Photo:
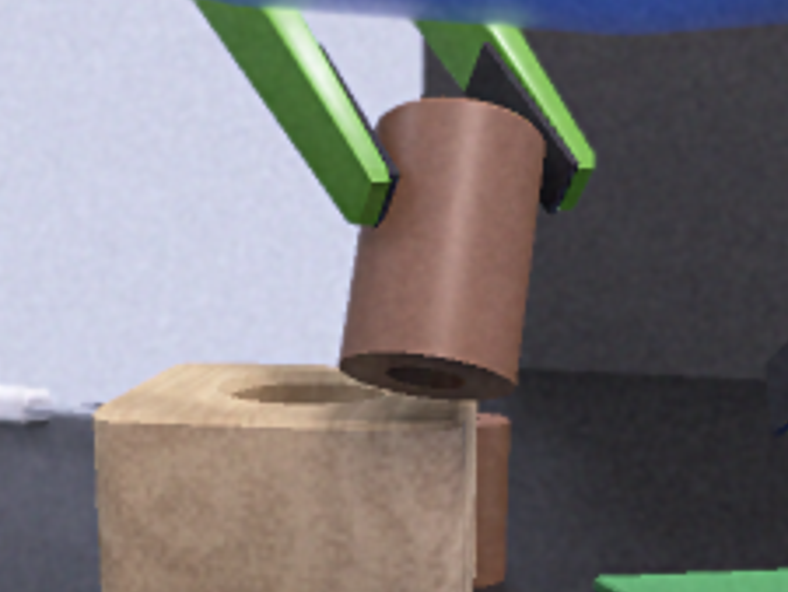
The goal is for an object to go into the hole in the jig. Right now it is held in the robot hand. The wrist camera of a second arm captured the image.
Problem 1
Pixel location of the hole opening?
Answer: (308, 386)
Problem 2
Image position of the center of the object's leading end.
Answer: (425, 377)
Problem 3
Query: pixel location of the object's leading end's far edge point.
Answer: (416, 396)
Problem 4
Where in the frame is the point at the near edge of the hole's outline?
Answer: (305, 401)
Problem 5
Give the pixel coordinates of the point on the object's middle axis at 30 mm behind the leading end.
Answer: (458, 140)
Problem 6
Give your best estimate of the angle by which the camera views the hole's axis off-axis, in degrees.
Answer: 79°
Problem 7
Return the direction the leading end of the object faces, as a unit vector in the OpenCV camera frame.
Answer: [-0.15, 0.97, -0.20]
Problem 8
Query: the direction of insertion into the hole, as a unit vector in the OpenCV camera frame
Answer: [0.00, 0.98, 0.20]
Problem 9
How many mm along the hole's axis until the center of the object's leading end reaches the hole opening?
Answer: 6 mm
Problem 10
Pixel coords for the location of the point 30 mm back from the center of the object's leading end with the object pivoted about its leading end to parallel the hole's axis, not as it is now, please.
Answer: (429, 113)
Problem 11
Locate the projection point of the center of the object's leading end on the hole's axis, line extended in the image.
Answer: (308, 346)
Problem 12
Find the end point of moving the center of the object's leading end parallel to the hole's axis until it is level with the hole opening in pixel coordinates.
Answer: (425, 424)
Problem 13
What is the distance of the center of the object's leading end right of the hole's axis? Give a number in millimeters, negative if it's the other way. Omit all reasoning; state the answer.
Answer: 15
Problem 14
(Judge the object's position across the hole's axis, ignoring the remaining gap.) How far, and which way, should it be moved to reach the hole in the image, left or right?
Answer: 15 mm left
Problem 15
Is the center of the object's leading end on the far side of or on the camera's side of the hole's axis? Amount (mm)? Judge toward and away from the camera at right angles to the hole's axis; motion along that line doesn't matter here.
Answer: Hard to tell from this view: probably between 26 mm to the camera's side and 15 mm to the camera's side. A closer look or another angle would help.
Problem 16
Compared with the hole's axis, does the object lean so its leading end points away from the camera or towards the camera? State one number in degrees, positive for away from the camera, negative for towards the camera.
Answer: -24
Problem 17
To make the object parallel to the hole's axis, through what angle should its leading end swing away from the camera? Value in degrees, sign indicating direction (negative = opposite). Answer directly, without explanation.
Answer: 24
